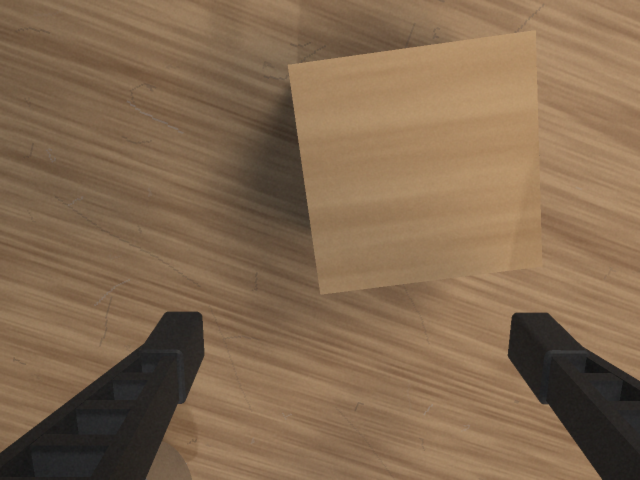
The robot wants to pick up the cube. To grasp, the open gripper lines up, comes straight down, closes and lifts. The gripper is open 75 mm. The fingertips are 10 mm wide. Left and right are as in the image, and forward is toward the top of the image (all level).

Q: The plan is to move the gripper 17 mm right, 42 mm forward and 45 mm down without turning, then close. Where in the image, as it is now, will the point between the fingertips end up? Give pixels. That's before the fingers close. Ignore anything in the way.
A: (403, 143)

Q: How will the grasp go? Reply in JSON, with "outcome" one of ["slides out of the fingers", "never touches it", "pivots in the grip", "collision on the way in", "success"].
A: {"outcome": "success"}
